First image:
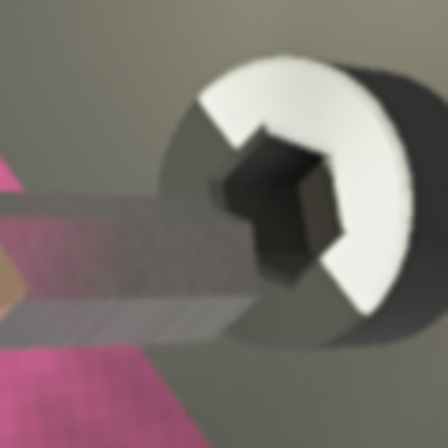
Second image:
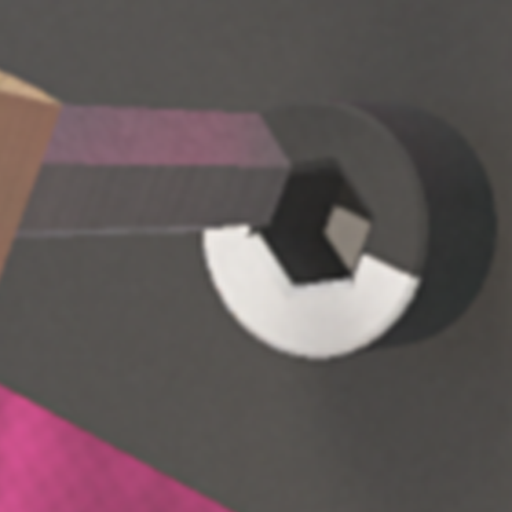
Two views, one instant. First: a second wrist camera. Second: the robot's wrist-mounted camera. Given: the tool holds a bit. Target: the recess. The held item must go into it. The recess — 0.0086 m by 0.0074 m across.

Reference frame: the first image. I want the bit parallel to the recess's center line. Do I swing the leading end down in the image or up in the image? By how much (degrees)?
0.0 deg

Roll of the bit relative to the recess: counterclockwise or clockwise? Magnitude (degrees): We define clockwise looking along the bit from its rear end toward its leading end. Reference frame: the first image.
Clockwise, 2.4 deg

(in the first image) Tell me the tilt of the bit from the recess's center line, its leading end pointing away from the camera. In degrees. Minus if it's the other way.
0.0

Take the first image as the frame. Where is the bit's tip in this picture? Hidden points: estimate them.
[206, 269]

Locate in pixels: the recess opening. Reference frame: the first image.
[277, 204]

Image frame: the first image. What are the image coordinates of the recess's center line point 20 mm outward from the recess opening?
[76, 197]

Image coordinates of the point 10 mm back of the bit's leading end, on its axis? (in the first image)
[104, 269]

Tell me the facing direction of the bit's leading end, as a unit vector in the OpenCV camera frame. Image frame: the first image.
[0.45, 0.00, 0.89]

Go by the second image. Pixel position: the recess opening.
[310, 227]

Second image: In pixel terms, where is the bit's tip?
[240, 172]

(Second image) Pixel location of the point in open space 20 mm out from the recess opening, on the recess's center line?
[135, 233]

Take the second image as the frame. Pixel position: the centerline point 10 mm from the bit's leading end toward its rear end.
[151, 171]

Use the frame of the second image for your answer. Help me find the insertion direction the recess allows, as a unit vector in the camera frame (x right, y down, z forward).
[0.45, 0.00, 0.89]

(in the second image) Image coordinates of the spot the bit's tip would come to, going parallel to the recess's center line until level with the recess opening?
[294, 172]

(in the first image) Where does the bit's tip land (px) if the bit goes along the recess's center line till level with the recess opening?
[269, 269]

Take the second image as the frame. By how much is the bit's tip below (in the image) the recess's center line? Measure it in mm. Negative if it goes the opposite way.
-4

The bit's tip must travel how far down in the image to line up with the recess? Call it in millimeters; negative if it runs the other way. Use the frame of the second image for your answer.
4
